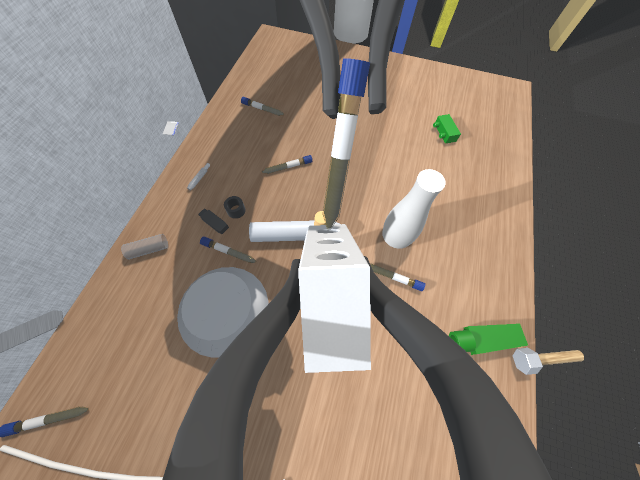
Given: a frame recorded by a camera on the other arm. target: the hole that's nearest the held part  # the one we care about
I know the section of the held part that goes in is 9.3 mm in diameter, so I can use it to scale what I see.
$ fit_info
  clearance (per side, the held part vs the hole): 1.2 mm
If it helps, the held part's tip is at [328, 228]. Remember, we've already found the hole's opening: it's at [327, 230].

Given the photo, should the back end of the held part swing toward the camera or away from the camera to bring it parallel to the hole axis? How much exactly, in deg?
16 degrees away
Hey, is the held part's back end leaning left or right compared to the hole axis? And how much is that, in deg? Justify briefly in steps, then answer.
Leading end at [328, 228]
50 mm back along its center line: [344, 133]
If it were straight, that would be at [324, 132]
The difference has a component of 18.7 px right
At about 2.05 px/mm, that's 18.7 / 2.05 = 9.1 mm
Its back end leans asin(9.1 / 50) = 10° that way, so its leading end points left
Answer: 10 degrees right
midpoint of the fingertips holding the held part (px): [354, 114]
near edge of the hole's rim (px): [327, 232]
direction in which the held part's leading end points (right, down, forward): [-0.13, 0.87, 0.47]
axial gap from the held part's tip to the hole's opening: 0.5 mm
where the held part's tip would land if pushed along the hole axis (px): [328, 229]
